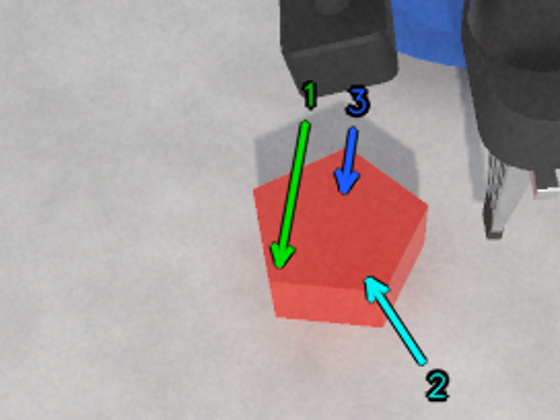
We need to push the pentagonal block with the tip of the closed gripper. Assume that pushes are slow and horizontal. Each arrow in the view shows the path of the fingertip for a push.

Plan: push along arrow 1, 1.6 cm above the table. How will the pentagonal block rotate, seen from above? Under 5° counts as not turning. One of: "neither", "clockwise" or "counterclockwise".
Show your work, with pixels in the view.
The push goes from (305, 124) to (279, 263).
In the view, it goes mostly down.
The center of mass is at (337, 241).
The push's line passes left of the center of mass.
Pushing down, left of the center of mass, turns it counterclockwise.
Answer: counterclockwise
